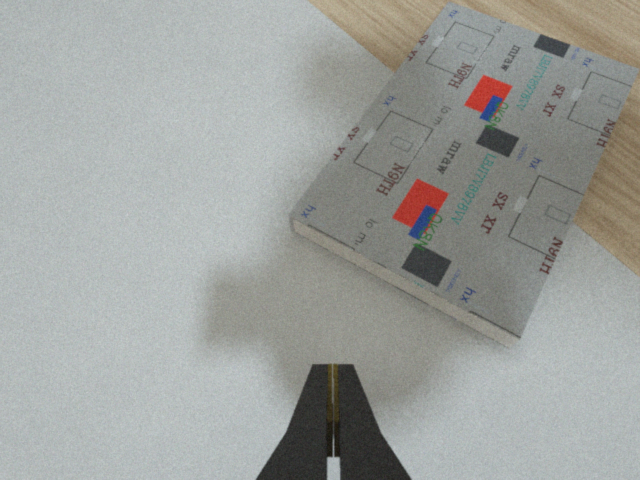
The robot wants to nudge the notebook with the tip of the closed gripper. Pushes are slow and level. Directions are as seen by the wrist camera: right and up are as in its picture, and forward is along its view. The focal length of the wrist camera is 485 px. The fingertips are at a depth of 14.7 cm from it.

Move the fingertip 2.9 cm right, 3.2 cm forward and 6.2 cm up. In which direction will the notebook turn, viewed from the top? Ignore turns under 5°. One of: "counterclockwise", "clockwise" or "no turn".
clockwise

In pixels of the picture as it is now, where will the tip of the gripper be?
(408, 184)
